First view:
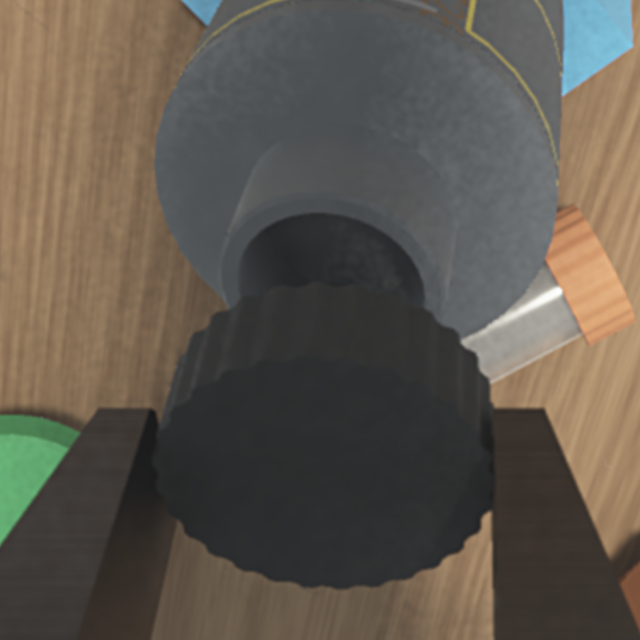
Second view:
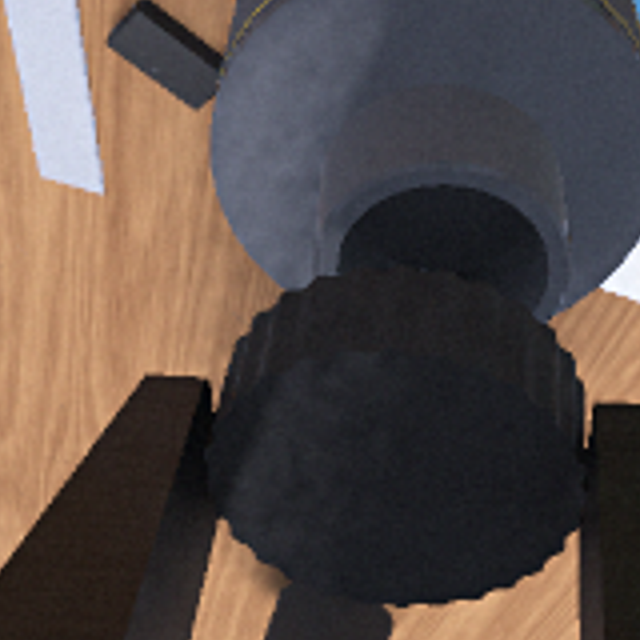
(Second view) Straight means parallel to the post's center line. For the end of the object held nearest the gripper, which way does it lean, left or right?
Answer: left
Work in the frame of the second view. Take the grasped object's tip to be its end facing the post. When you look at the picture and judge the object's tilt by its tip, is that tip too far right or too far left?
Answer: The tip is too far right.
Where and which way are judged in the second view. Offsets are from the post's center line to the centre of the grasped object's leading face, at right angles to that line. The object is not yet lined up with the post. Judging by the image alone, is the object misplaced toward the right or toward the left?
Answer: Toward the left
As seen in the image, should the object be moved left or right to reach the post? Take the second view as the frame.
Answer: Right
